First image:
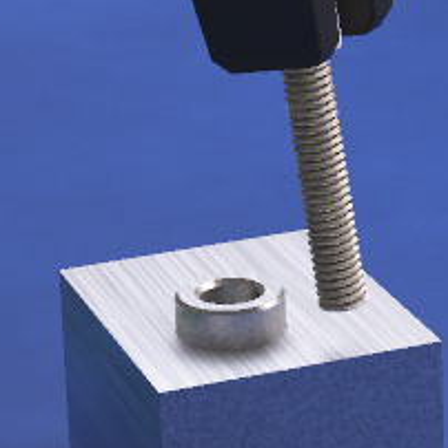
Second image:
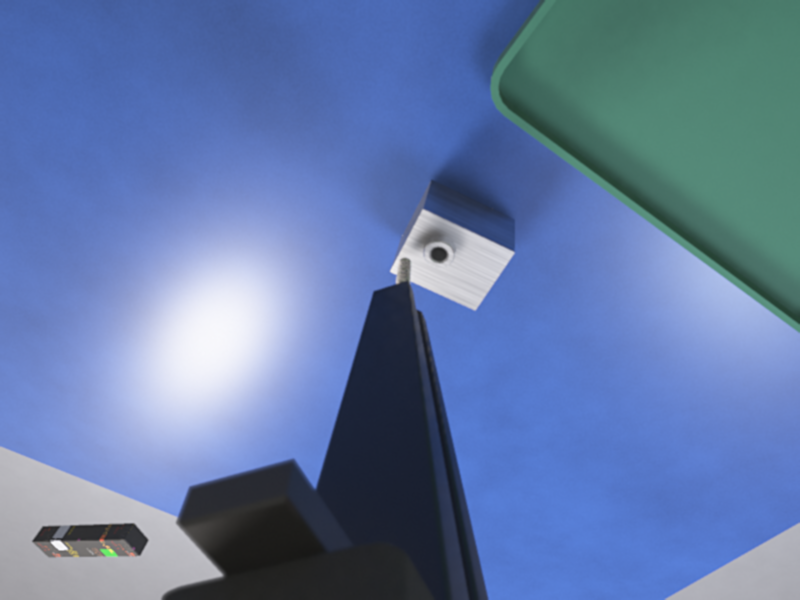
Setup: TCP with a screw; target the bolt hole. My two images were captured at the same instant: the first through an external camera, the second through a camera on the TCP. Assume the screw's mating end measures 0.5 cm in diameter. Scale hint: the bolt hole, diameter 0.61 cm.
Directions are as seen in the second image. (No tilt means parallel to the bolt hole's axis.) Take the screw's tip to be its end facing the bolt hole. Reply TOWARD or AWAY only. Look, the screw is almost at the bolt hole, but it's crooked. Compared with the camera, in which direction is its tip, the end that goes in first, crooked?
AWAY
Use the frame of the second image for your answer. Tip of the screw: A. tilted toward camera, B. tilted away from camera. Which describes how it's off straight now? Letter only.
B
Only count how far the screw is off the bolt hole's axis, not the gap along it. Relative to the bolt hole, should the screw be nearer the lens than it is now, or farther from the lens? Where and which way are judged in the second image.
Nearer
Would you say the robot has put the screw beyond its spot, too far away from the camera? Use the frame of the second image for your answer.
Yes
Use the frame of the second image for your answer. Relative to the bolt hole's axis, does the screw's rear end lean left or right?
right
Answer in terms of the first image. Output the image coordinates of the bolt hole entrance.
(229, 291)
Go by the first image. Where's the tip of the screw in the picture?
(343, 303)
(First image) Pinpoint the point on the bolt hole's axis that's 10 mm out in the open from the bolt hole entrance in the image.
(225, 197)
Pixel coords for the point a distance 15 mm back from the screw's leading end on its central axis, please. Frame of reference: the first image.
(320, 160)
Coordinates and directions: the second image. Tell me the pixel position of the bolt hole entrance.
(438, 255)
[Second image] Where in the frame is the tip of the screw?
(405, 263)
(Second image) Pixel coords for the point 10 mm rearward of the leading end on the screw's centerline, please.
(403, 277)
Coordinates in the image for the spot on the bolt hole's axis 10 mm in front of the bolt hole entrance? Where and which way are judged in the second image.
(435, 270)
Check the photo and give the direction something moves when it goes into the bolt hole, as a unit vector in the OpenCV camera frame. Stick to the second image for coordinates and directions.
[0.16, -0.58, 0.80]
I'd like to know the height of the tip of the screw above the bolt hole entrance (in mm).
0.4
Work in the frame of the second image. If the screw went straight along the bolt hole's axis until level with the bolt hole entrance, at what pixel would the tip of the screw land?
(405, 262)
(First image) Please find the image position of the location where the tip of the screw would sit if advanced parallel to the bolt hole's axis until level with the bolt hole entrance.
(343, 307)
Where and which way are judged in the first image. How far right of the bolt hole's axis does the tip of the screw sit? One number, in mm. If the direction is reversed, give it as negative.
11.2
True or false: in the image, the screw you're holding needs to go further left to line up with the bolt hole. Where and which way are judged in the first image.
True
